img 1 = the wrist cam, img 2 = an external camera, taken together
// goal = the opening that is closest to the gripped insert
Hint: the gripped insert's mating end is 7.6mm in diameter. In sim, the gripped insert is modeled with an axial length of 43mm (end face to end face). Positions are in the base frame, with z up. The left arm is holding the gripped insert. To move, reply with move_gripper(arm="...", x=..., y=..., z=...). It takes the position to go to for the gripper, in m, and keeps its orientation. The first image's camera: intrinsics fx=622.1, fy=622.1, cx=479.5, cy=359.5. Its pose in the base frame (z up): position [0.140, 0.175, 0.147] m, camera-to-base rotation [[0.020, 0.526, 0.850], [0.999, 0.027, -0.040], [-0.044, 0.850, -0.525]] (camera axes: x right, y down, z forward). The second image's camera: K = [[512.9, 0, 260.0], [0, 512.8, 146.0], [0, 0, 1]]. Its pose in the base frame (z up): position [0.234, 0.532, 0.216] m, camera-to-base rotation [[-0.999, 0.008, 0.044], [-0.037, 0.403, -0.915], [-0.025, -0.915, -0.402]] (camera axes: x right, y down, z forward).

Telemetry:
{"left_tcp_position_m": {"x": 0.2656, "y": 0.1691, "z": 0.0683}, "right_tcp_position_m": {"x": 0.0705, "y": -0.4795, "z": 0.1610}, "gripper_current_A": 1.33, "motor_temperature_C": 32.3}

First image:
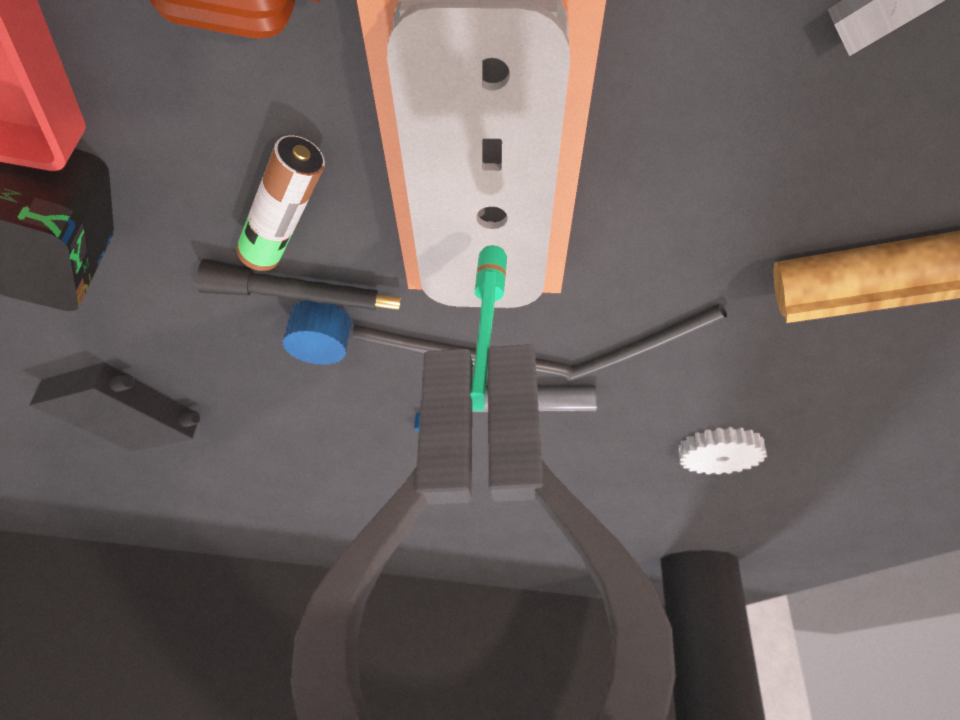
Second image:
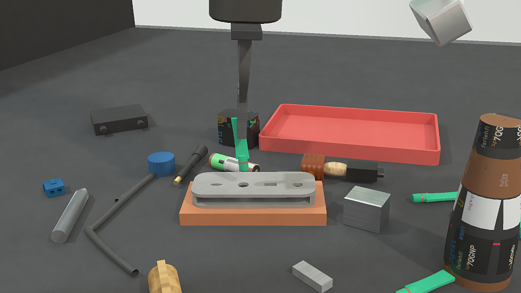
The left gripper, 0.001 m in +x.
move_gripper(arm="left", x=0.2666, y=0.1691, z=0.0683)
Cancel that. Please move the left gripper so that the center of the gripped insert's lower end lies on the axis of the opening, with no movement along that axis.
move_gripper(arm="left", x=0.2669, y=0.1682, z=0.0683)
